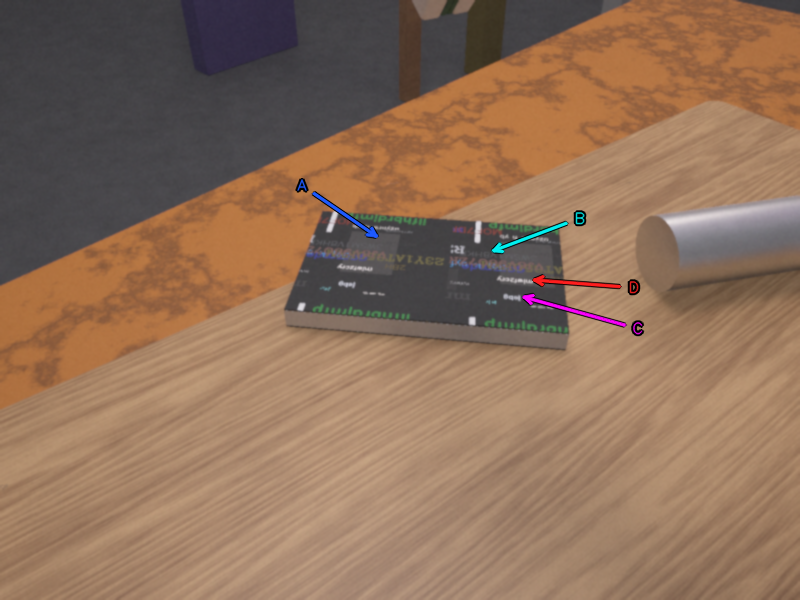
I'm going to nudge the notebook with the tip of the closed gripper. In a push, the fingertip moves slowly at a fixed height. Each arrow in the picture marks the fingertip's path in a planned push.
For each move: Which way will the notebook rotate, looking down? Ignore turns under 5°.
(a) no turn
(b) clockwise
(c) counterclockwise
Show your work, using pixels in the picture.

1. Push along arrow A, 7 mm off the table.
Center of mass: [431, 273]
Path: [314, 193] to [376, 235]
Looking along the push, its line passes 1 mm right of the center of mass.
The fingertip meets that side 48° from head-on, so it slides along it, and the force ends up right of the center of mass.
That turns it counterclockwise.
Answer: c
